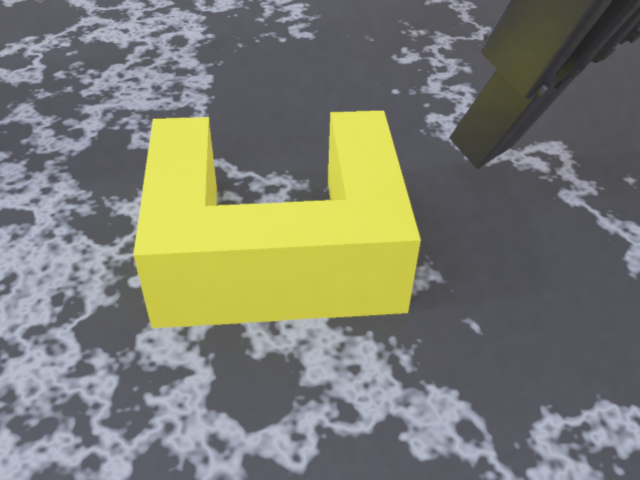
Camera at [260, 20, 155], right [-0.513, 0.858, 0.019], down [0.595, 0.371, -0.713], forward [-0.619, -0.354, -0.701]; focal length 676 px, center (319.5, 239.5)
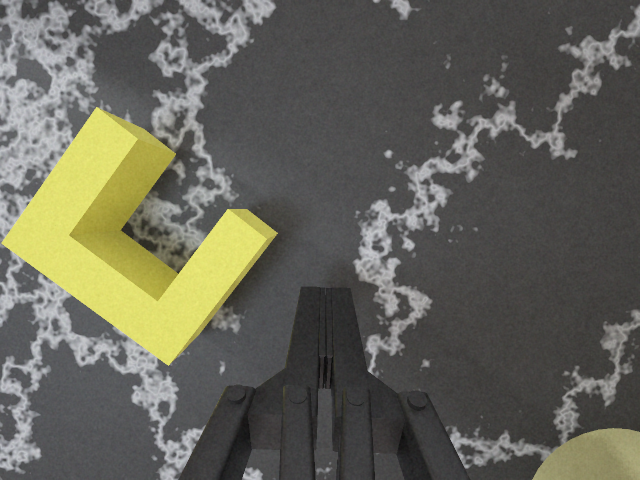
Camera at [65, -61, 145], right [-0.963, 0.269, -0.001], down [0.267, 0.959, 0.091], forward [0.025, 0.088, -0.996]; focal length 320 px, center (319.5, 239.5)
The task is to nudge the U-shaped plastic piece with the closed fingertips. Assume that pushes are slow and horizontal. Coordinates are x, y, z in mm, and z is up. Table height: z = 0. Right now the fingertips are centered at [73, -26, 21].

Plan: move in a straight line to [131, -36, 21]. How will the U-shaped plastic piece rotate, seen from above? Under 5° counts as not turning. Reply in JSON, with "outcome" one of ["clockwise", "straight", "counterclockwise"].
{"outcome": "clockwise"}

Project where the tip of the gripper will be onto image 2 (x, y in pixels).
[177, 316]

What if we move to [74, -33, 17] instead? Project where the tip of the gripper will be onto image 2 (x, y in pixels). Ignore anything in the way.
[318, 284]
